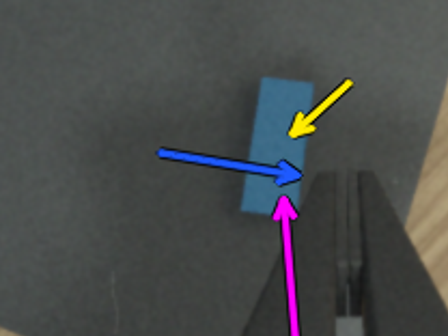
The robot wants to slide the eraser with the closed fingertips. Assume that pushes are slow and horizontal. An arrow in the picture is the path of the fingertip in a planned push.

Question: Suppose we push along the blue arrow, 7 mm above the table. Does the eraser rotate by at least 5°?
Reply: Yes
